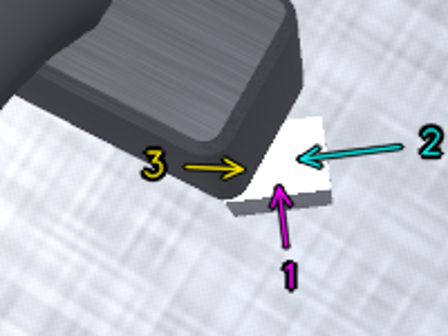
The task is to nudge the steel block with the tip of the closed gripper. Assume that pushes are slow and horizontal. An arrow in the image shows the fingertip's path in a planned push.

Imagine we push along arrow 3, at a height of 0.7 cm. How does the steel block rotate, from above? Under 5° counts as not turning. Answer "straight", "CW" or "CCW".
straight
